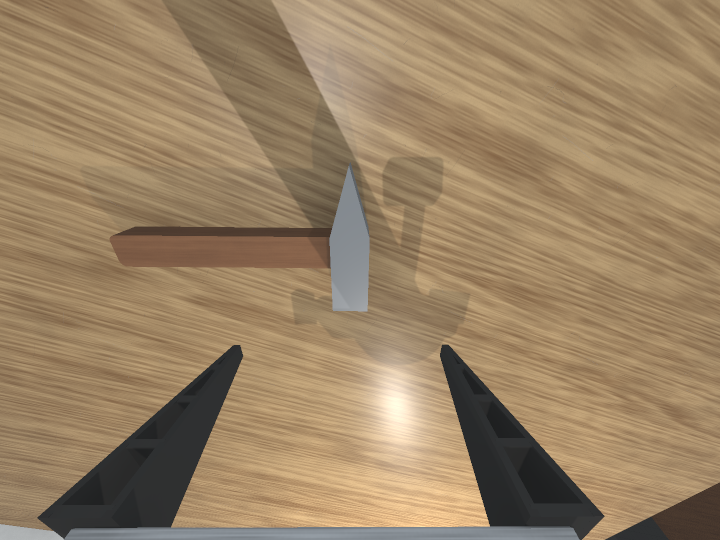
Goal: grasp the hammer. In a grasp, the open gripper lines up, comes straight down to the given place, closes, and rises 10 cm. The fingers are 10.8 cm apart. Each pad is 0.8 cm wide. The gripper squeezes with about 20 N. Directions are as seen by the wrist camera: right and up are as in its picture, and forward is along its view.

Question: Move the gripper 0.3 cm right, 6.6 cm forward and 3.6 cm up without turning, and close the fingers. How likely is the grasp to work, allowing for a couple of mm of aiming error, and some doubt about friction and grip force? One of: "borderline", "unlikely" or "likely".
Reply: likely

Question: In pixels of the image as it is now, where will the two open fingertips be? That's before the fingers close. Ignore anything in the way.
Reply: (284, 280) and (419, 279)

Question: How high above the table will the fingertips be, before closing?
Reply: 1.3 cm

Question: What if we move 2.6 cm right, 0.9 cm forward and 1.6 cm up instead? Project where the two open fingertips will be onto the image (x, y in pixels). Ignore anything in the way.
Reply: (294, 317) and (481, 316)

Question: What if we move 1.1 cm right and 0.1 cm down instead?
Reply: (262, 353) and (461, 352)

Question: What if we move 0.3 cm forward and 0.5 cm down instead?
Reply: (244, 358) and (439, 358)

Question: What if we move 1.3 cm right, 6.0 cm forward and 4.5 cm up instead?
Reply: (294, 267) and (433, 267)

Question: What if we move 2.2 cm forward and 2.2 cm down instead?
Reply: (257, 374) and (428, 374)

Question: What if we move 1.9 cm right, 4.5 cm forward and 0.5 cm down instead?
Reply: (297, 337) and (447, 337)
